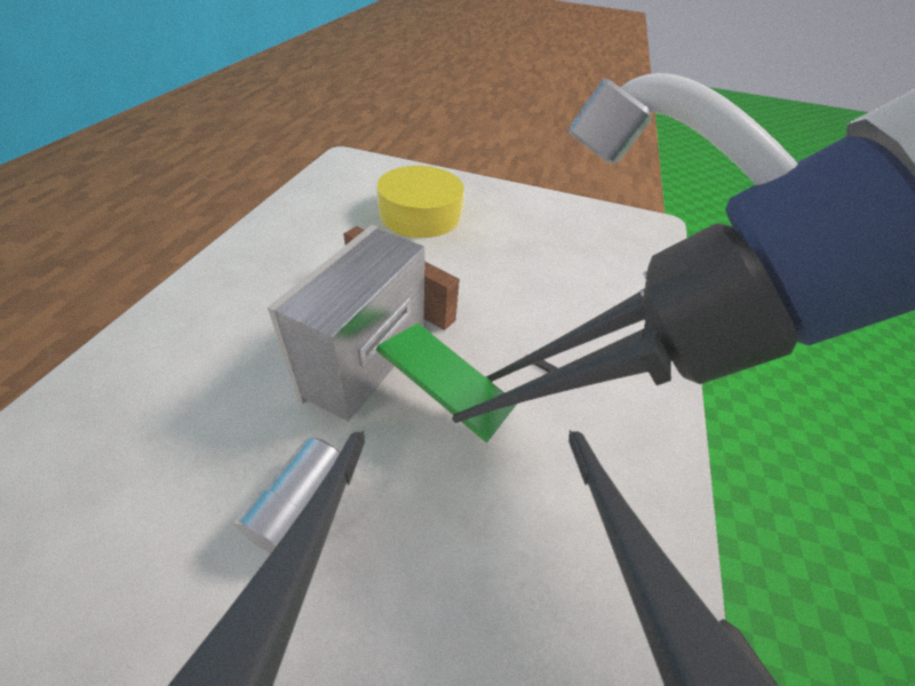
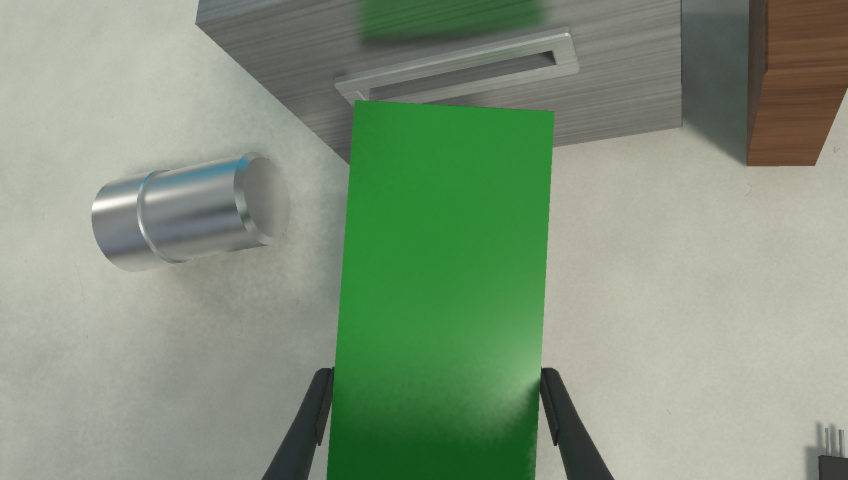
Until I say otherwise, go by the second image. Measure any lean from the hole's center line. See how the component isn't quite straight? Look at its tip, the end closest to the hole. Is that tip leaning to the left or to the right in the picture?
Right
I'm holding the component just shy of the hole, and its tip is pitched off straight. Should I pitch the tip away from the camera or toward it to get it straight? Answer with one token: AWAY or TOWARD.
AWAY
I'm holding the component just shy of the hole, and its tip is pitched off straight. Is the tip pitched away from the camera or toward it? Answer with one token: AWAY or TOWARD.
TOWARD
